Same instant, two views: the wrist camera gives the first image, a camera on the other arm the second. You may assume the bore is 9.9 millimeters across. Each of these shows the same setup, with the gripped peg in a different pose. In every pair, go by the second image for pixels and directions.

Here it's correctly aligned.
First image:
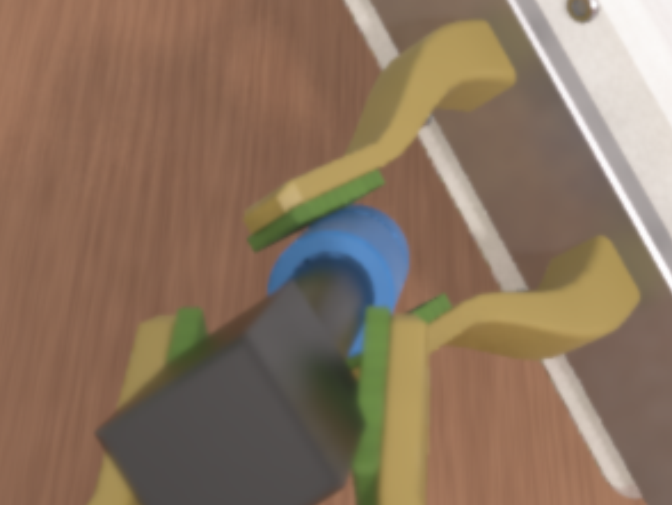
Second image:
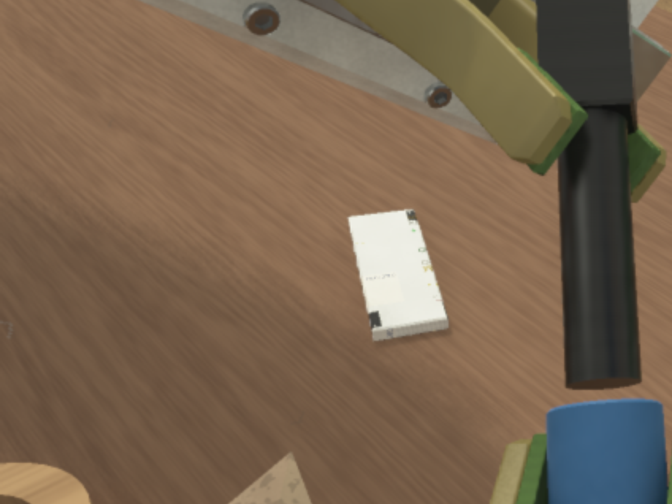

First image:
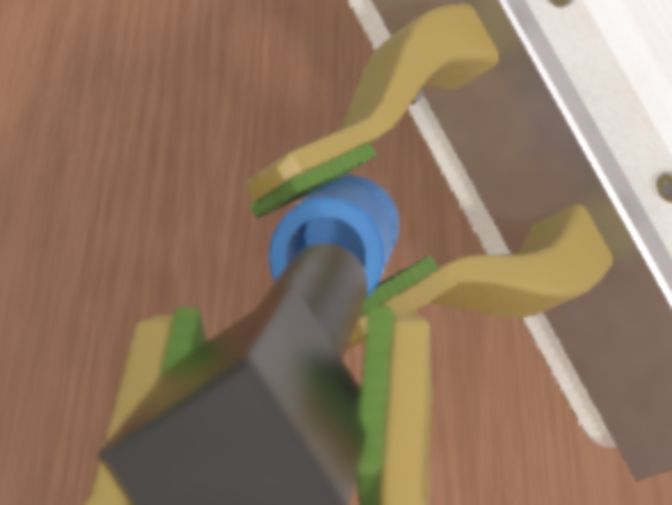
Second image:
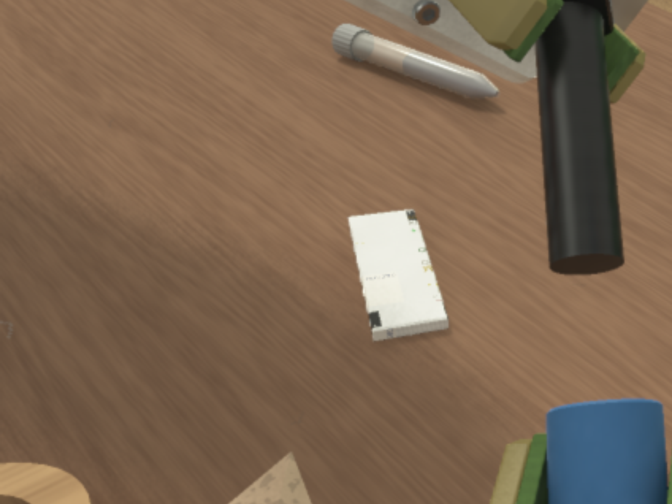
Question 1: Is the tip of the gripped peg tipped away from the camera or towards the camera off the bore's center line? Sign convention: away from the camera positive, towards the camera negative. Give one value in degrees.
-1
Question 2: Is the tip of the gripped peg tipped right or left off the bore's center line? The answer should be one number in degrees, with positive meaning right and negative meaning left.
2
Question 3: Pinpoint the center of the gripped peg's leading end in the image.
[587, 264]
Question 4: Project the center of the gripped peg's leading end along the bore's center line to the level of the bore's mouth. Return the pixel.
[593, 406]
